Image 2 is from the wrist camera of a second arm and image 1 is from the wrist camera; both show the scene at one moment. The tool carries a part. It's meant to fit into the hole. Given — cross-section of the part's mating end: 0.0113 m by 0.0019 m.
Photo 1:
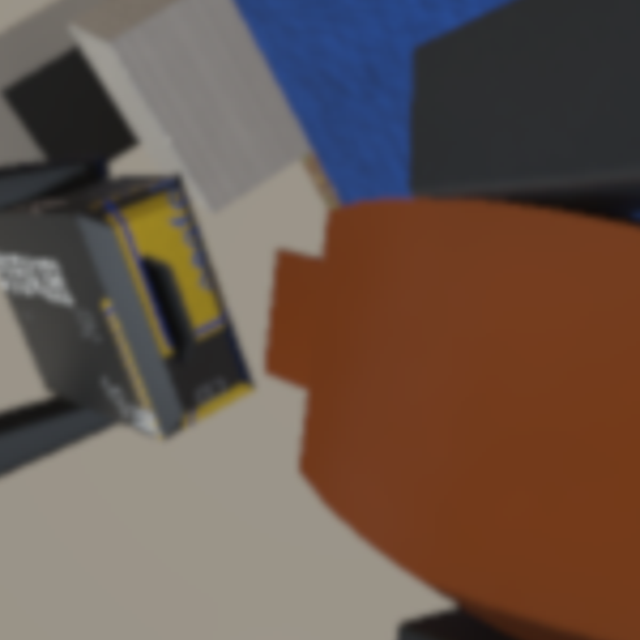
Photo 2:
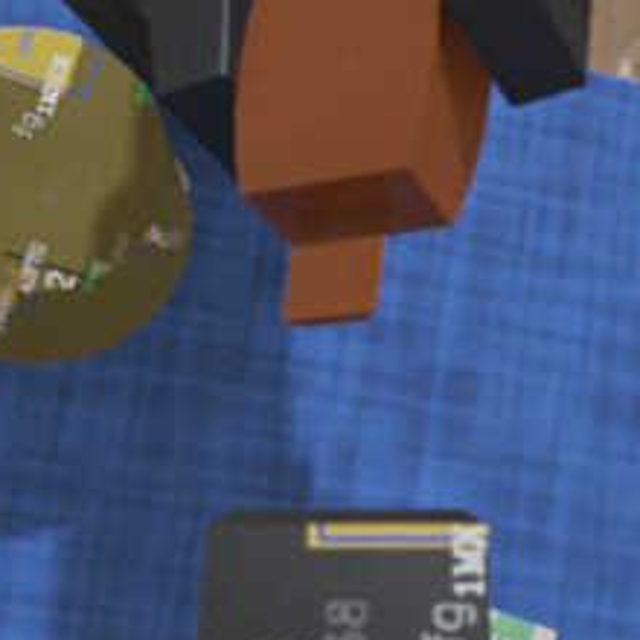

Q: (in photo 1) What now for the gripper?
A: Tilt the part's rear end 4.9 degrees toward the top of the picture and 3.3 degrees toward the viewer, pivoting on its tip. Roll it 24.4 degrees anticlockwise, as seen from its rear end. Shift the part 1.5 mm toward the bottom of the picture and 0.7 mm away from the viewer. Then push it straight in.
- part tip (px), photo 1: [277, 310]
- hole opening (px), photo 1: [171, 307]
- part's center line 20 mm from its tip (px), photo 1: [429, 359]
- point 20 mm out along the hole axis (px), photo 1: [271, 326]
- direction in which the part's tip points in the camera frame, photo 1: [-0.64, -0.17, 0.75]
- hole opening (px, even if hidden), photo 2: [342, 519]
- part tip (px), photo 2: [331, 320]
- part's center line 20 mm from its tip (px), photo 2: [354, 159]
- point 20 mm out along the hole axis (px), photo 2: [346, 333]
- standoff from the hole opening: 21.7 mm
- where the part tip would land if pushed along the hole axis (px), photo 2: [325, 519]
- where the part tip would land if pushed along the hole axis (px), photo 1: [168, 292]
